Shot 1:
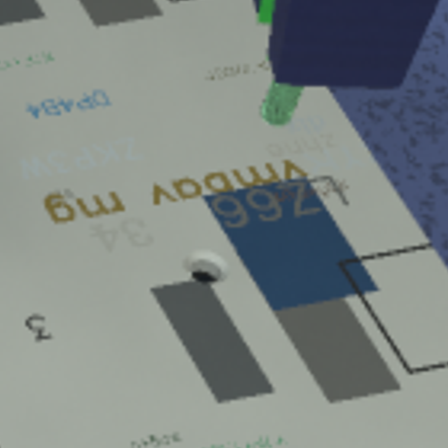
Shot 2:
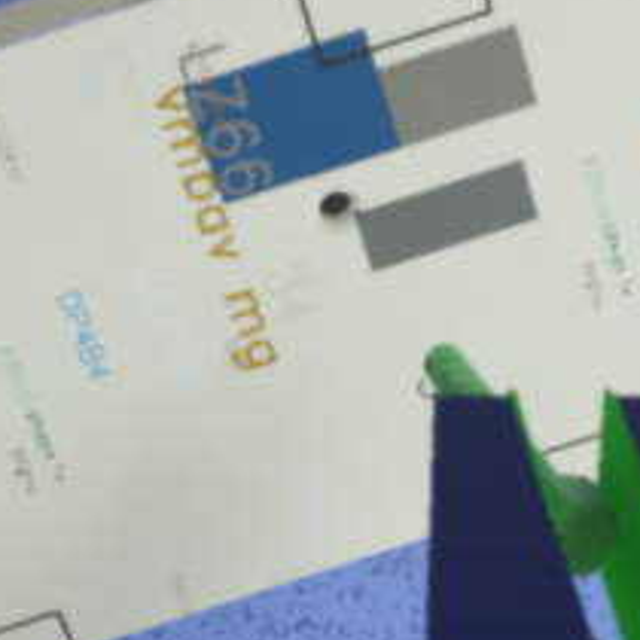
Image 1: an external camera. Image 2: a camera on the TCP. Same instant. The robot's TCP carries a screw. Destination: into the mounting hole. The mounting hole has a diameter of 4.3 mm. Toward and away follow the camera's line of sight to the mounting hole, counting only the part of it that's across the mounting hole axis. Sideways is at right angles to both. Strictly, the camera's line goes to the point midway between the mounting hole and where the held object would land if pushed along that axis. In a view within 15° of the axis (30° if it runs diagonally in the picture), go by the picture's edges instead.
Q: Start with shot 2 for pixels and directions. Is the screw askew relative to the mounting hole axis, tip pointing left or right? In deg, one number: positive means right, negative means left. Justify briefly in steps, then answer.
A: Tip at (442, 361)
20 mm back along its center line: (547, 498)
If it were straight, that would be at (496, 506)
The difference has a component of 51.2 px right
At about 13.01 px/mm, that's 51.2 / 13.01 = 3.9 mm
Its rear end leans asin(3.9 / 20) = 11° that way, so its tip points left
So: -11
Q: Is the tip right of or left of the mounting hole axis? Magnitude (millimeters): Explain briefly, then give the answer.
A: Tip at (442, 361), mounting hole at (336, 211)
Gap along the axis ≈ 34.2 mm
Pushed straight in, it lands at (380, 197)
Its miss has a component of 46.0 px right
Scale that way ≈ 8.61 px/mm
Offset = 46.0 / 8.61 = 5.3 mm
So: 5.3 mm right
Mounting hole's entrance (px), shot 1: (206, 267)
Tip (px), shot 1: (275, 114)
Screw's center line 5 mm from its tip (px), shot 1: (284, 92)
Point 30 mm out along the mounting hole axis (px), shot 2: (378, 353)
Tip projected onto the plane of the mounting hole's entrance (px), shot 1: (223, 296)
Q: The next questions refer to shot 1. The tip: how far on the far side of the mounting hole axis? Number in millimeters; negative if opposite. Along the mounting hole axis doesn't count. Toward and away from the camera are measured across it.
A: -4.3
